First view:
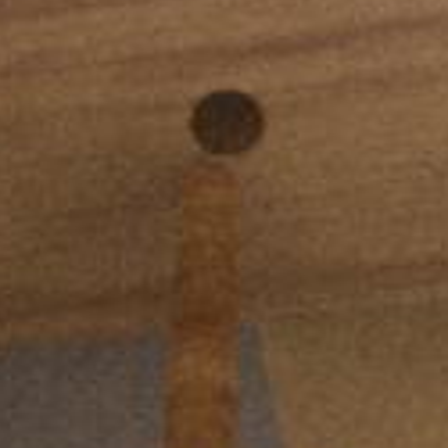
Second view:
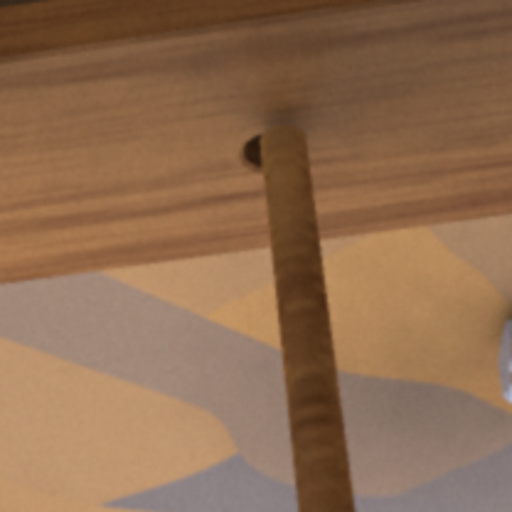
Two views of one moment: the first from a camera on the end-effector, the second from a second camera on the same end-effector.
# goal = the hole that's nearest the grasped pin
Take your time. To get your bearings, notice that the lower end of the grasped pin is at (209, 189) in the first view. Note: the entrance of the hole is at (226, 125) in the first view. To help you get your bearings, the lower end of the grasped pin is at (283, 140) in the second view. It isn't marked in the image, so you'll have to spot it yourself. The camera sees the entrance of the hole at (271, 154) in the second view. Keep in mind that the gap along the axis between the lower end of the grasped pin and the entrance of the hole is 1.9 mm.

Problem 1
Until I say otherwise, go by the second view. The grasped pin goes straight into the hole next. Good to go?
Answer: No. Swing the grasped pin's tail end 3.3° left, pivoting on its leading end. Move the grasped pin 1 mm left and 4 mm away from the camera. Then slide it straight in.
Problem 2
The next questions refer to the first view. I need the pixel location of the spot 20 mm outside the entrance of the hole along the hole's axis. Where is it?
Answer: (241, 258)
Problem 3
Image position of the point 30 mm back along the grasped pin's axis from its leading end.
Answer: (200, 421)
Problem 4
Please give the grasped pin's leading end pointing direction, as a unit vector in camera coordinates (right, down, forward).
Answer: [0.07, -0.39, 0.92]
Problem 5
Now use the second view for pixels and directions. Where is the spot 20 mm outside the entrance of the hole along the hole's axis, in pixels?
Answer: (278, 341)
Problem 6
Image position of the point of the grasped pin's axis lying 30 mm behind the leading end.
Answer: (319, 447)
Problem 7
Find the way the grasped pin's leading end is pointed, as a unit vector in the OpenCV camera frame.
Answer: [-0.13, -0.81, 0.57]
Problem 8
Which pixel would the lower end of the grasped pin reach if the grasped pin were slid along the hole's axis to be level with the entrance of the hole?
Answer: (282, 123)
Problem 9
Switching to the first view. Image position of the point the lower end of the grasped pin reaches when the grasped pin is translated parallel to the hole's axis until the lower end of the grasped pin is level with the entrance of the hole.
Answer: (208, 178)
